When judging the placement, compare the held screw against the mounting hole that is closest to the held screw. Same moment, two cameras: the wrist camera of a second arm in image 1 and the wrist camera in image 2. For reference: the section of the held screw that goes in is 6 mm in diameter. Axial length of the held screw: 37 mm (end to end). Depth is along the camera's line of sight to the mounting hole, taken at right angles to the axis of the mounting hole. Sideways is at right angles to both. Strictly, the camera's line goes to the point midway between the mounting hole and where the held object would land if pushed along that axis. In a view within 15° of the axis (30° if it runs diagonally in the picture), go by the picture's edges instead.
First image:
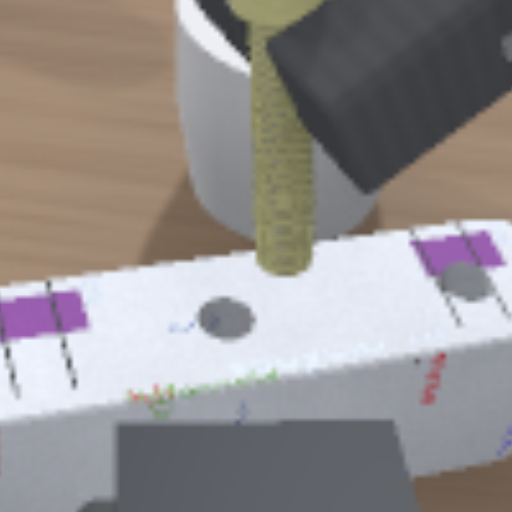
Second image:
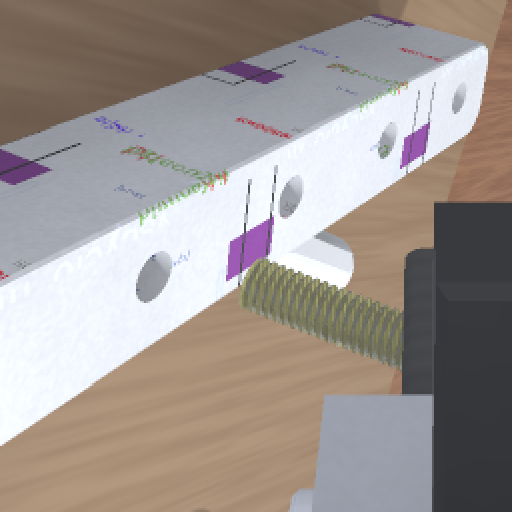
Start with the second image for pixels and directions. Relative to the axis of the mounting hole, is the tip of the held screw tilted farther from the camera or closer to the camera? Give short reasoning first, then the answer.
Tip at [251, 282]
10 mm back along its center line: [334, 314]
If it were straight, that would be at [330, 315]
The difference has a component of 4.2 px farther from the camera
At about 3.7 px/mm, that's 4.2 / 3.7 = 1.1 mm
Its back end leans asin(1.1 / 10) = 6° that way, so its tip points closer to the camera
Answer: closer

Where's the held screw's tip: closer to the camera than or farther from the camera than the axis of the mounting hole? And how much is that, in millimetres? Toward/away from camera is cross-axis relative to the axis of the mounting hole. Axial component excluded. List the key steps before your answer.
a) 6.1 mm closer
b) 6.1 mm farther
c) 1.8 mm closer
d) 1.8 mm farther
The second image: tip at [251, 282], mounting hole at [154, 276]
The first image: tip at [284, 257], mounting hole at [226, 318]
Let g be the gap along the axis, d the offset away from the second image's camera, and s the offset downward in the second image
s ≈ -3.6 mm
In the second image it looks 9.7 mm out along the axis: 0.85 g + 0.53 d + 0.01 s = 9.7
In the first image it looks 5.0 mm across the axis (right is positive): -0.97 d + 0.25 s = 5.0
Solving: g = 15.2 mm, d = -6.1 mm
Answer: a

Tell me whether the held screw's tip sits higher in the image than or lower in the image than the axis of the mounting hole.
higher

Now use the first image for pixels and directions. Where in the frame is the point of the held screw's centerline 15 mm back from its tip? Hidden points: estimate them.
[283, 140]

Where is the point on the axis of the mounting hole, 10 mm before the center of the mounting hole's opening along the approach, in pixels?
[234, 254]

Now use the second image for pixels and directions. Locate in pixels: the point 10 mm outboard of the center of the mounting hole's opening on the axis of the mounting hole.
[222, 306]

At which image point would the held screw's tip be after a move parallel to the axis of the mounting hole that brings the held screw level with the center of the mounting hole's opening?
[141, 236]

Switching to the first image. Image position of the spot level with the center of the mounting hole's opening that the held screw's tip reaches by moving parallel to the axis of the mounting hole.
[267, 358]
